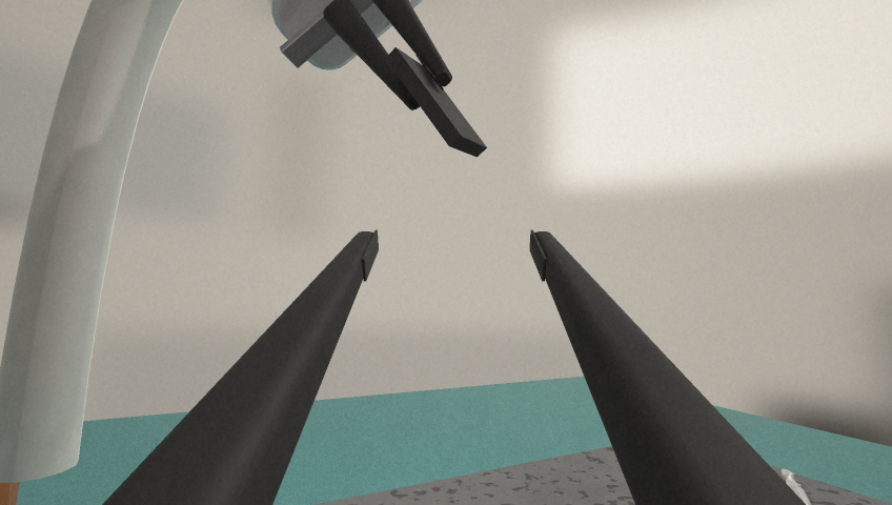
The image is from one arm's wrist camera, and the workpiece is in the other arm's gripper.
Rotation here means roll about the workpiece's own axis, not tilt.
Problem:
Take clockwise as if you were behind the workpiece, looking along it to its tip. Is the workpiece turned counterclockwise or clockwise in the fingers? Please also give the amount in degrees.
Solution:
13° clockwise
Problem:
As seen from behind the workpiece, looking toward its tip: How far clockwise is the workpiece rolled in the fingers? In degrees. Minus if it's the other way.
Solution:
13
